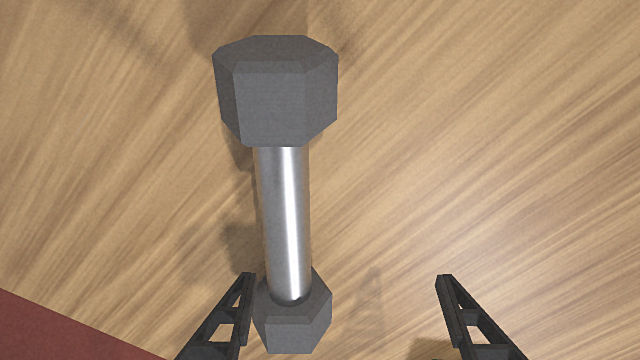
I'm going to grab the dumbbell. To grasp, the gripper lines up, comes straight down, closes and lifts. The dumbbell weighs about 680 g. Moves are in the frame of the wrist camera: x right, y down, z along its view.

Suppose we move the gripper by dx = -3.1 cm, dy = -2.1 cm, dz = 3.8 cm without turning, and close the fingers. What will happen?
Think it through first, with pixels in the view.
Open fingertips: (206, 216) and (349, 217)
Their height above the table: 1.8 cm
Way in: clear.
The fingers overlap it by 1.4 cm from their tips.
Width at the pads: 2.3 cm
Once gripped, the pads press on it head-on.
Weight: about 680 g
Center of mass: (285, 219), 0.0 cm horizontally from the middle of where it's gripped
The pads can hold that.
Answer: It's held firmly, and lifts cleanly.

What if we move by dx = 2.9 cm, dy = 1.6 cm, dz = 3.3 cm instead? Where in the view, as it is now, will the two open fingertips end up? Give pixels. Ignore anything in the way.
(328, 293) and (474, 294)

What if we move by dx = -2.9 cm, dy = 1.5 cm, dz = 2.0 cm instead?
(198, 300) and (356, 301)

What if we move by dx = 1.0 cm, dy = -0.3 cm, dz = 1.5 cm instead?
(286, 261) and (448, 263)

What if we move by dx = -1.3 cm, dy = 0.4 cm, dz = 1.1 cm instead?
(231, 280) and (397, 282)

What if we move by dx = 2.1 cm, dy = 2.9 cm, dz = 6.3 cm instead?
(313, 302) and (439, 303)

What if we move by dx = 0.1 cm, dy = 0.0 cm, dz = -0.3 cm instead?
(257, 279) and (439, 281)

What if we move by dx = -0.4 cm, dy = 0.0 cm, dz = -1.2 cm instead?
(241, 286) and (435, 288)
